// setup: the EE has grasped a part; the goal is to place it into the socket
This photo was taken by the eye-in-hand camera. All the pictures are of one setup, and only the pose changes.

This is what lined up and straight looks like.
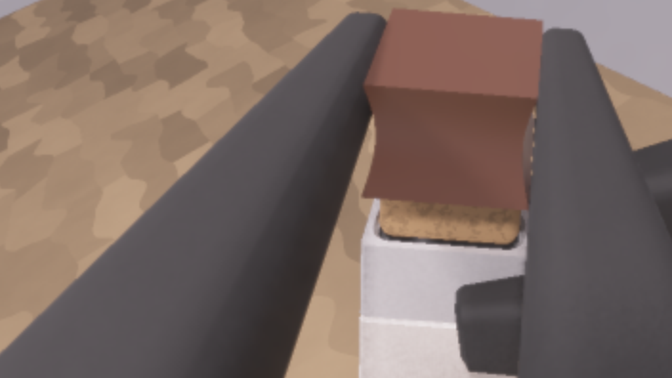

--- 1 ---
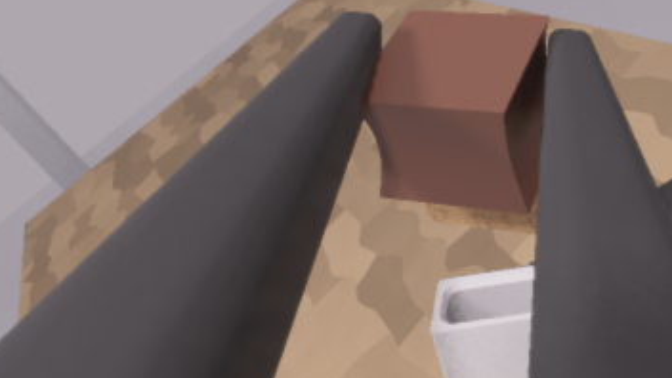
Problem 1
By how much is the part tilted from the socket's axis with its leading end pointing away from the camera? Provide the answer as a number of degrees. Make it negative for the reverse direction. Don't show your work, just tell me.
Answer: 6

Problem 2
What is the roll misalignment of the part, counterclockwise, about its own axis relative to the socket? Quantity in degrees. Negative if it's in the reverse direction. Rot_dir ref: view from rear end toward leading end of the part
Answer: -18

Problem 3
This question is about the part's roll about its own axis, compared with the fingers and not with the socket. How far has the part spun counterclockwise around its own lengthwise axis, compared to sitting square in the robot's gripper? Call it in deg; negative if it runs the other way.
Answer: -15

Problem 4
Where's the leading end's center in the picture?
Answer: (494, 212)

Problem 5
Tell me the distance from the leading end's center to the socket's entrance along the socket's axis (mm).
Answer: 16.2 mm

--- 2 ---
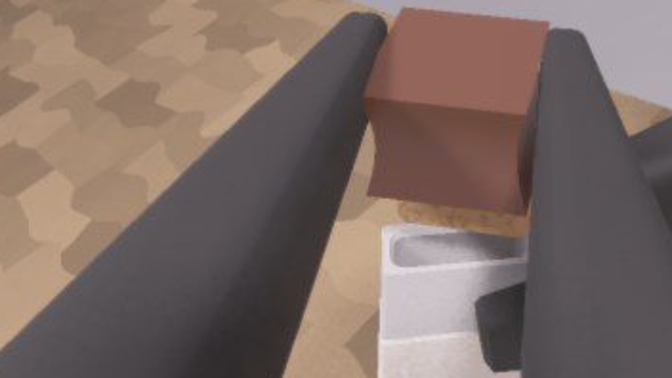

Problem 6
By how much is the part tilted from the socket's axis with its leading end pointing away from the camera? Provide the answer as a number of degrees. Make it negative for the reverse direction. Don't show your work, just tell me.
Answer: 5

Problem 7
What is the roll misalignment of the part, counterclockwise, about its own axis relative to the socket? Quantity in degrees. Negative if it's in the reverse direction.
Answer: -20

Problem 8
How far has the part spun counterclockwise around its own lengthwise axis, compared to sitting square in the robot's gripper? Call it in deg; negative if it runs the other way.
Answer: -7

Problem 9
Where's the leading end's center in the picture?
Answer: (466, 214)

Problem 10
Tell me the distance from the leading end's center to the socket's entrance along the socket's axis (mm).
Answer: 10.8 mm
